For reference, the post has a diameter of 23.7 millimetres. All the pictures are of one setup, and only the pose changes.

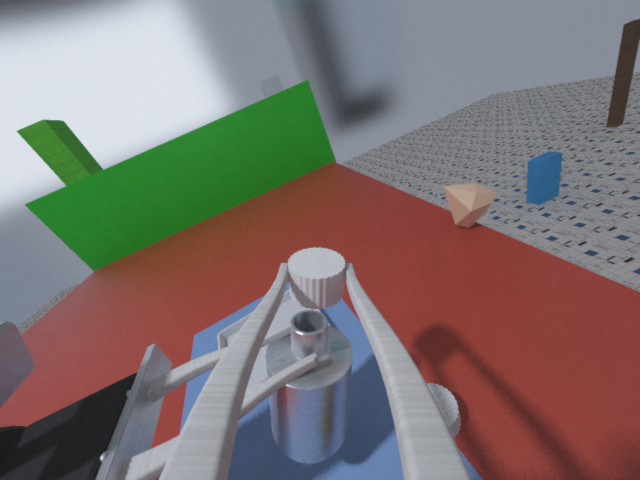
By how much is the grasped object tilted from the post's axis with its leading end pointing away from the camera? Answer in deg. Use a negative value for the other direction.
7.6
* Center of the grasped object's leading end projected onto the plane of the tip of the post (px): (316, 322)

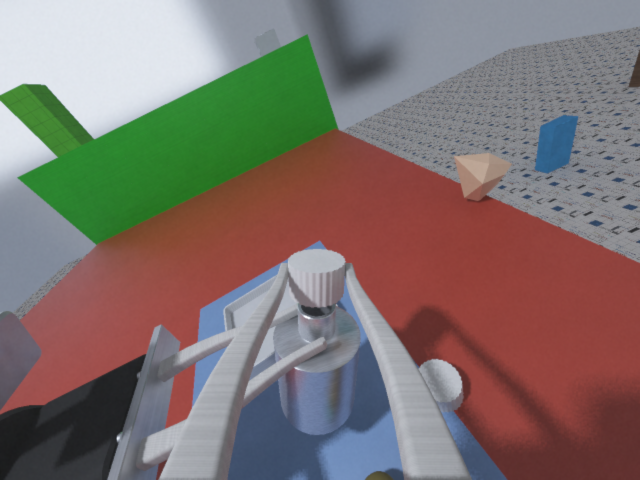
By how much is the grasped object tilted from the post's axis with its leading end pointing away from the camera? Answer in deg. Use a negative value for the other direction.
-6.9
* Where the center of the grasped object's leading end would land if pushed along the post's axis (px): (316, 307)

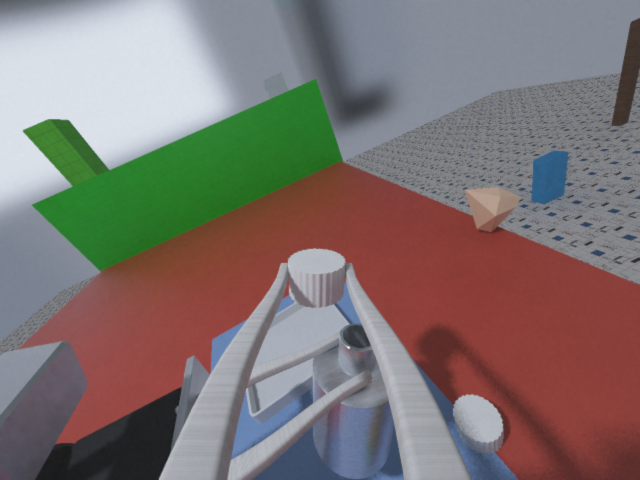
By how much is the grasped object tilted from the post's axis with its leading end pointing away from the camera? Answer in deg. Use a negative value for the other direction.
0.8
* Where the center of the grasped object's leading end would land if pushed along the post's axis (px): (316, 332)

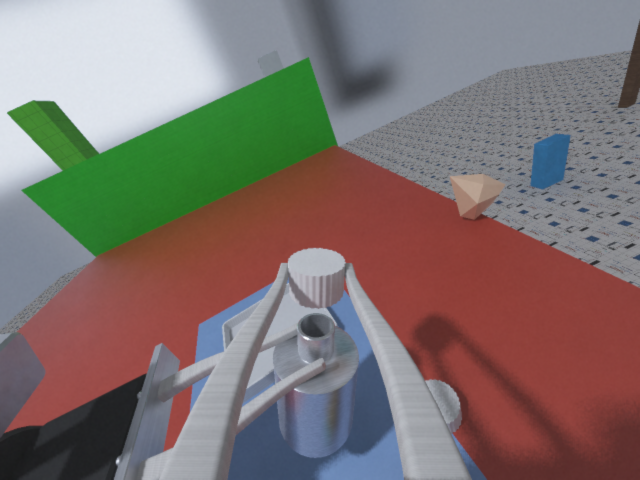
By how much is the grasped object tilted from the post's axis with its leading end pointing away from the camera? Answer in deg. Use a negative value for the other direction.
0.1
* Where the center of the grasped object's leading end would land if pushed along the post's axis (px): (316, 325)

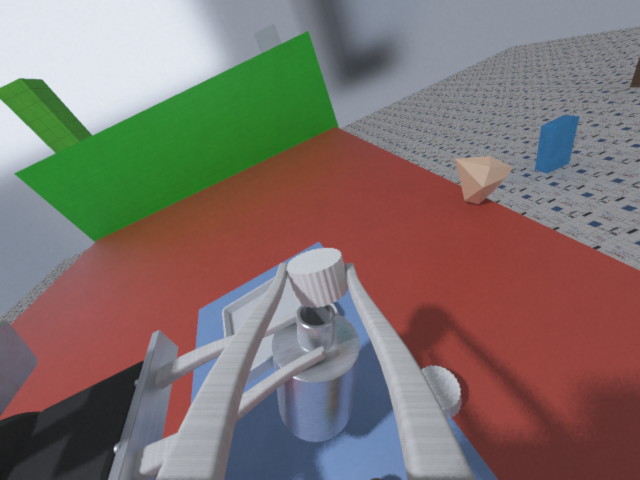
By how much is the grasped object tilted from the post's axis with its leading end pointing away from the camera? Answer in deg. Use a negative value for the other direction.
-8.3
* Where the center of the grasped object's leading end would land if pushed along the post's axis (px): (321, 312)

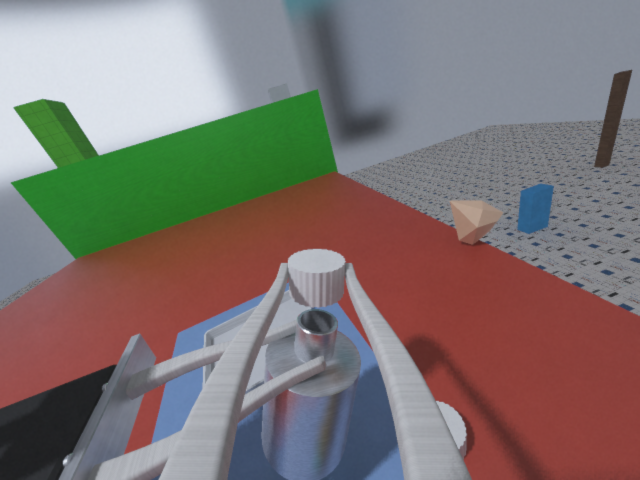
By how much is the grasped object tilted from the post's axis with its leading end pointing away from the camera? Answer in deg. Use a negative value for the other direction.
2.8
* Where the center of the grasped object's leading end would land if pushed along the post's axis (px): (314, 312)

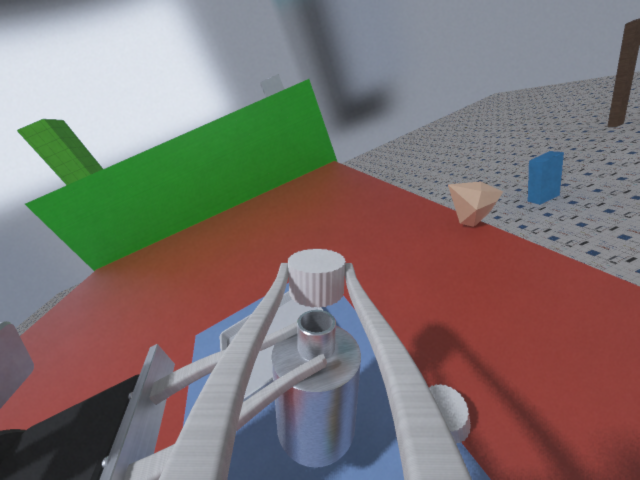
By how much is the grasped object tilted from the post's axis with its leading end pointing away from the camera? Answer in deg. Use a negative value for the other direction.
0.0
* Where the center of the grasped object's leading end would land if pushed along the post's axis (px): (316, 321)
